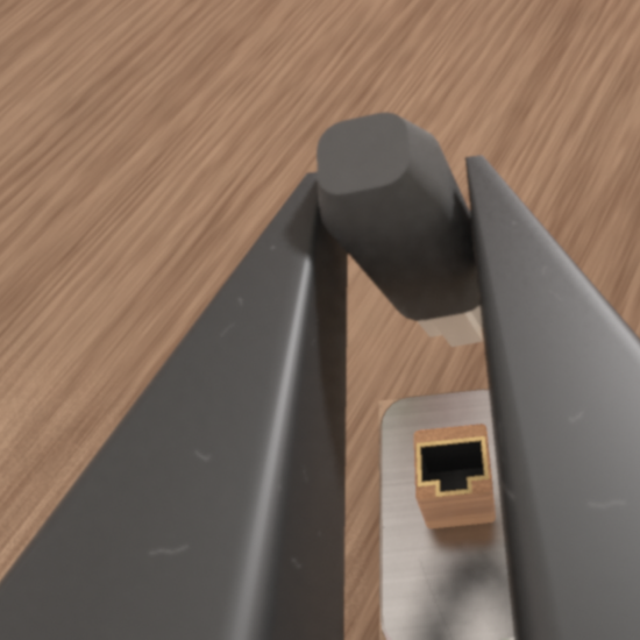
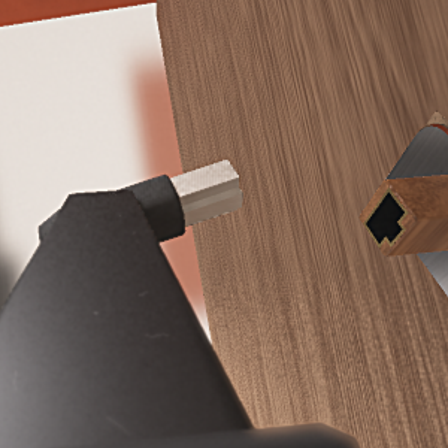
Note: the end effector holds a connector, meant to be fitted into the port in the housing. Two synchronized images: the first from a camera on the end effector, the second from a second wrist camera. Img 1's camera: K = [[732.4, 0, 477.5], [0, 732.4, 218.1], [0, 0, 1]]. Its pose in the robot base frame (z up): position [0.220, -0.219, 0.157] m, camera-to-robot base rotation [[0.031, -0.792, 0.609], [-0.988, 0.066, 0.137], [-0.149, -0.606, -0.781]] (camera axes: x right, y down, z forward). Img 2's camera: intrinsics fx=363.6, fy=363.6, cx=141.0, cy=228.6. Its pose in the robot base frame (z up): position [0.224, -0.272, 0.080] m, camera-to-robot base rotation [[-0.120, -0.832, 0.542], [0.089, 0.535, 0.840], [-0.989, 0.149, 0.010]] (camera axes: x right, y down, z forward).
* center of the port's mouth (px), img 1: (451, 460)
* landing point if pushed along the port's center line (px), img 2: (373, 173)
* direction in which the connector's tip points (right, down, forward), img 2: [0.95, -0.32, 0.04]
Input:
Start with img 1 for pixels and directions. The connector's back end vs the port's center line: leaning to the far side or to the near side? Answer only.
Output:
near side
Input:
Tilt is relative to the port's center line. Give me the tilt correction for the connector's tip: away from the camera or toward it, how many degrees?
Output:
Toward the camera, 9°
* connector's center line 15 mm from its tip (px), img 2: (176, 204)
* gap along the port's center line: 36.2 mm
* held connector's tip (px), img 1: (463, 312)
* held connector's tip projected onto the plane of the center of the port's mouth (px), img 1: (476, 406)
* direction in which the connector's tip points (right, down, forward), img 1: [0.20, 0.45, 0.87]
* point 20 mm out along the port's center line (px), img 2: (305, 225)
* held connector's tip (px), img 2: (233, 184)
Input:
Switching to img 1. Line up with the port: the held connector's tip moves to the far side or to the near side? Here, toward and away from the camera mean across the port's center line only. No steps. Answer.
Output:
near side
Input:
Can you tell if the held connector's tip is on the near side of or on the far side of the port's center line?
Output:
far side
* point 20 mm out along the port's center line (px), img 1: (442, 418)
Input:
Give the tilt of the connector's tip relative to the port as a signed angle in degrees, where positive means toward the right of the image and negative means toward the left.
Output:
+10°
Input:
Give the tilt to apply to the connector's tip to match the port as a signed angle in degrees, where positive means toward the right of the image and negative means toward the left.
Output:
-10°
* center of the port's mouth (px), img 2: (384, 218)
